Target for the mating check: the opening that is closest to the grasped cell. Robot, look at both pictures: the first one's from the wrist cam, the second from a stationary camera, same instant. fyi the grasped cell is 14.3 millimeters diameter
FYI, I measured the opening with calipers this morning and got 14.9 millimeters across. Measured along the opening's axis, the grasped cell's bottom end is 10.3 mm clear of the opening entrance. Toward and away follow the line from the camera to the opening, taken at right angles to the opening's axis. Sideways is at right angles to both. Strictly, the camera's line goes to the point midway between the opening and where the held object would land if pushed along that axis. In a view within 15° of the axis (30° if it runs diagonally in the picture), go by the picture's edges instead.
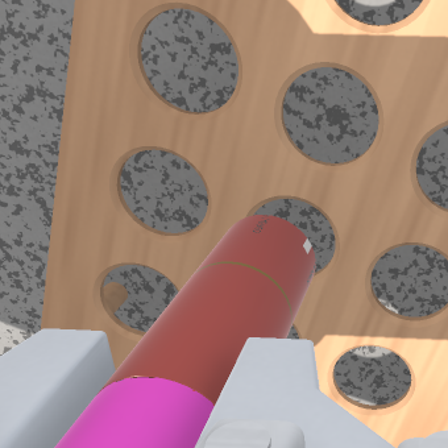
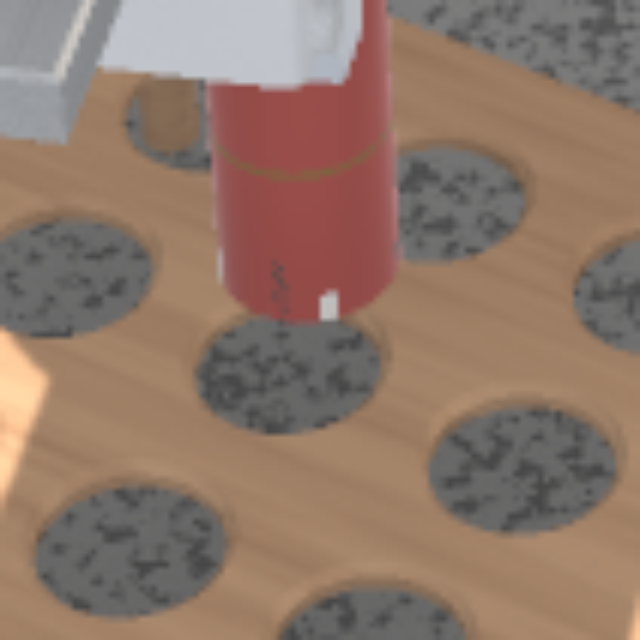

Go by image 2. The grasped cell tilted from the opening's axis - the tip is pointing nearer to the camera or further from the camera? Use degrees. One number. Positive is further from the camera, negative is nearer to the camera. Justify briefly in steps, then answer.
If it were straight, the grasped cell would be seen about 46° from end-on
It's seen about 47° from end-on
Its rear end leans 47 - 46 = 1° further from the camera, so its tip points nearer to the camera
So: -1

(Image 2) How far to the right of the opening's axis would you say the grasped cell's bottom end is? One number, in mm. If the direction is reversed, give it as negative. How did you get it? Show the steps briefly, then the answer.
Tip at (310, 262), opening at (287, 359)
Gap along the axis ≈ 10.3 mm
Pushed straight in, it lands at (316, 355)
Its miss has a component of 29.7 px to the right
Scale that way ≈ 12.61 px/mm
Offset = 29.7 / 12.61 = 2.4 mm
So: 2.4

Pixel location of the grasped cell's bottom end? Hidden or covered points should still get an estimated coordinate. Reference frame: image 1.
(269, 257)

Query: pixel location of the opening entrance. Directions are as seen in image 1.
(290, 242)

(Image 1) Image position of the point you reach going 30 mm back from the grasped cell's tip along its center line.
(196, 379)

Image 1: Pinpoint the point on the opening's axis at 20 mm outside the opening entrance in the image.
(258, 303)

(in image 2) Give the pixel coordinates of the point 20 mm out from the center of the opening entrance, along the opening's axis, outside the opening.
(273, 177)

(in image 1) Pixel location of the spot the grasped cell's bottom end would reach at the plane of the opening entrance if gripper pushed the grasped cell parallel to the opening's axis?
(284, 230)
